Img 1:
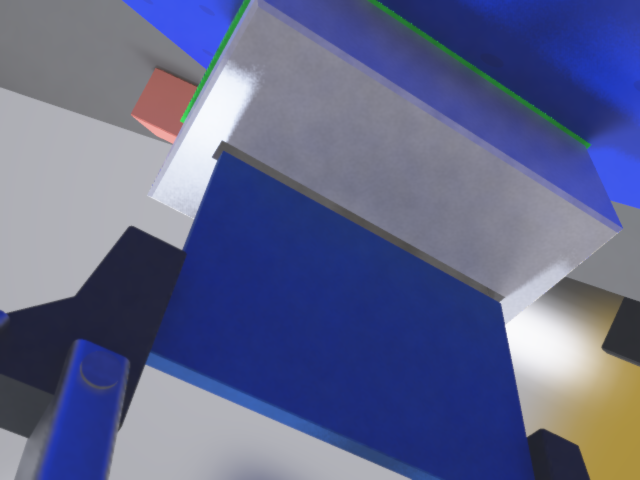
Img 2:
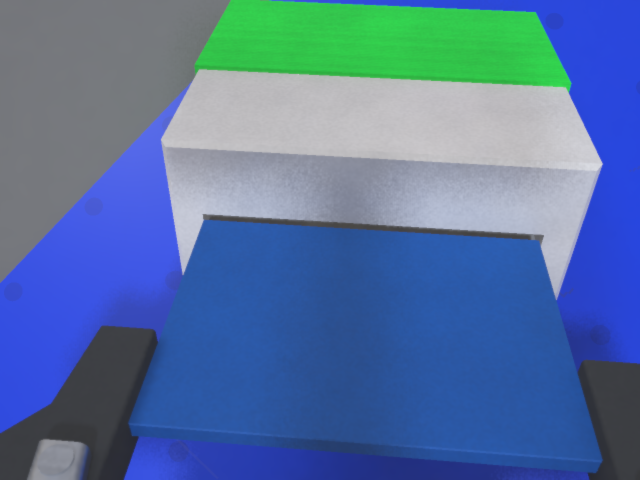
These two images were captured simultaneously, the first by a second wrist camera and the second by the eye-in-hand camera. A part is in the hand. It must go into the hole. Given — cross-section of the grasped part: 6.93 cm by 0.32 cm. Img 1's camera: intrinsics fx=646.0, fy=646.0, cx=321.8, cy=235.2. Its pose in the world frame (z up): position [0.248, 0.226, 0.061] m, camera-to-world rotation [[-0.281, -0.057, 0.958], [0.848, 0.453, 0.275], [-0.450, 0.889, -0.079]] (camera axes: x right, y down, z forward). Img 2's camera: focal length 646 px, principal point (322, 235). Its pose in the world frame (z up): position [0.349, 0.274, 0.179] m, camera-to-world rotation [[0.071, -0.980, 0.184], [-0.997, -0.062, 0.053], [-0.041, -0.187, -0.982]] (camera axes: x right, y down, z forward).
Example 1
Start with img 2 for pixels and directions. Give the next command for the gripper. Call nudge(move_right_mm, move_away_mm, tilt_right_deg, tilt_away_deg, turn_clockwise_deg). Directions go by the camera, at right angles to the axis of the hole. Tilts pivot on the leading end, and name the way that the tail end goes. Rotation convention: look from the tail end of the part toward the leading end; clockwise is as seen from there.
nudge(0.3, 0.3, 0, 0, 0)
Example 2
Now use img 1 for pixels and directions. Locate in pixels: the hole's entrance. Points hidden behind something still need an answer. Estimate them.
(367, 231)
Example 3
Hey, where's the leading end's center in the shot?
(367, 236)
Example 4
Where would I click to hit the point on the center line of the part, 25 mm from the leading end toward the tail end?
(364, 323)
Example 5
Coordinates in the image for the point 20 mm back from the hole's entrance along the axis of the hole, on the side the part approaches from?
(364, 298)
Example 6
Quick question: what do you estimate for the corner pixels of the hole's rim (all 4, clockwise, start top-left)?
(221, 139), (505, 297), (490, 309), (211, 157)
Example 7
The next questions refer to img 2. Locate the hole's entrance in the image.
(370, 233)
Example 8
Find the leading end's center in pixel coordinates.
(368, 235)
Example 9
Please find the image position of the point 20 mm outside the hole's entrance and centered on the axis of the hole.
(367, 299)
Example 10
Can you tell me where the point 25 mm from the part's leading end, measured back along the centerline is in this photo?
(365, 322)
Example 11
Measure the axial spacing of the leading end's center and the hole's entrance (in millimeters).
1
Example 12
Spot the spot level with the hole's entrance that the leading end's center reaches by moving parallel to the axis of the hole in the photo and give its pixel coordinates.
(368, 232)
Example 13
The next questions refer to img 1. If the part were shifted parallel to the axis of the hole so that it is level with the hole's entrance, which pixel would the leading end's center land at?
(368, 233)
